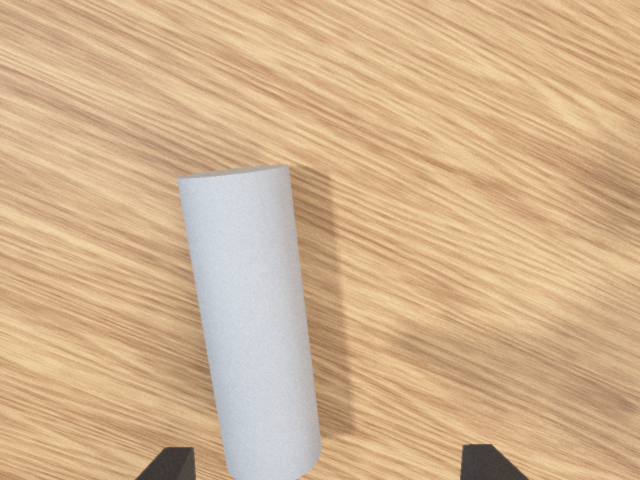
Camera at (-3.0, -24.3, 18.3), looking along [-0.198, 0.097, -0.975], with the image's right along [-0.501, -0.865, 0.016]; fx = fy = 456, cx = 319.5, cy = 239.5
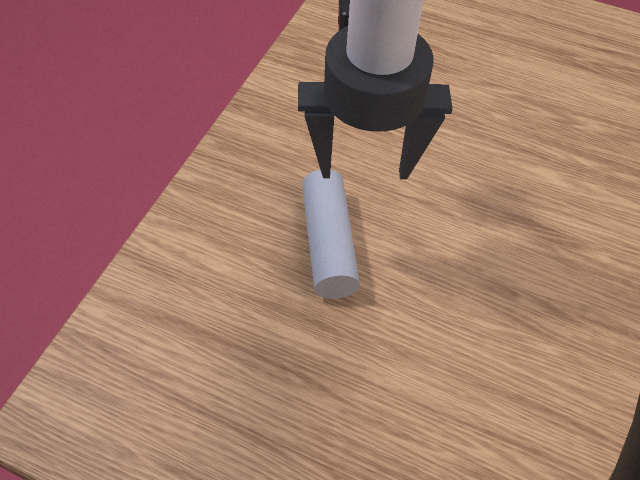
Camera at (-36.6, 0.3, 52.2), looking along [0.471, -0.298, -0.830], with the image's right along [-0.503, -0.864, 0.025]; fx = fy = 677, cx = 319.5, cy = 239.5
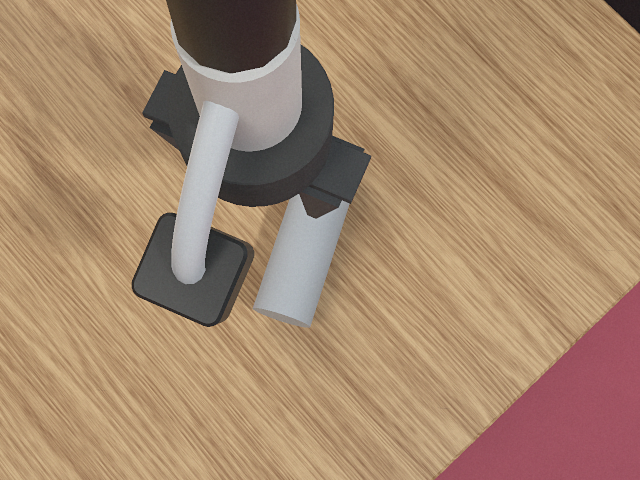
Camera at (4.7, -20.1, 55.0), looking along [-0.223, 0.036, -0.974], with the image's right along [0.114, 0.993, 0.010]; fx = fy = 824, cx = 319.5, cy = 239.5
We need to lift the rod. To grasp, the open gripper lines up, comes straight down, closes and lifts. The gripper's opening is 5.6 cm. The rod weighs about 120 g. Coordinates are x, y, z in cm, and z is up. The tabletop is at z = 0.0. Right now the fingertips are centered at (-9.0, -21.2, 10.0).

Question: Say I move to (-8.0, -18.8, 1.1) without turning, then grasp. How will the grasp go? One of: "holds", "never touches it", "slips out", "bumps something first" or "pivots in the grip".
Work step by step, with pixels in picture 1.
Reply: Open fingertips: (189, 319) and (328, 318)
Their height above the table: 1.1 cm
Way in: clear.
The fingers overlap it by 2.8 cm from their tips.
Width at the pads: 4.0 cm
Once gripped, the pads press on it about 5° from head-on.
Weight: about 120 g
Center of mass: (255, 321), 0.3 cm horizontally from the middle of where it's gripped
The pads can hold that.
Answer: holds

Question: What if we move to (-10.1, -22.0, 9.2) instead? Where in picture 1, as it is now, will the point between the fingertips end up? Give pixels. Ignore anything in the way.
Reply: (381, 462)
